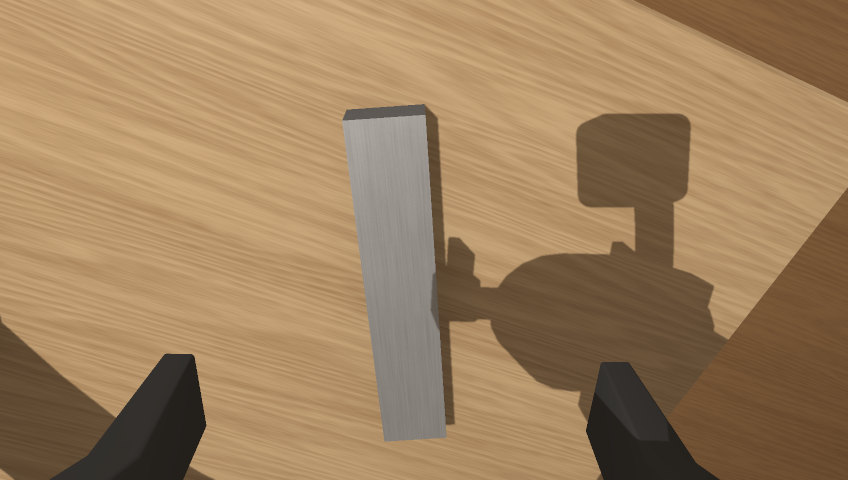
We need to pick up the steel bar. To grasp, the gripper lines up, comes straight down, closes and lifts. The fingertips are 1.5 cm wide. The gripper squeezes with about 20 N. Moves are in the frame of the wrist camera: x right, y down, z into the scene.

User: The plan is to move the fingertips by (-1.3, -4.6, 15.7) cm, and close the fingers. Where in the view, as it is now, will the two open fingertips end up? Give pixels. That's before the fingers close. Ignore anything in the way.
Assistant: (309, 191) and (457, 195)

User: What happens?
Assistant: It swings in the fingers, since they grip too far from its center of mass.
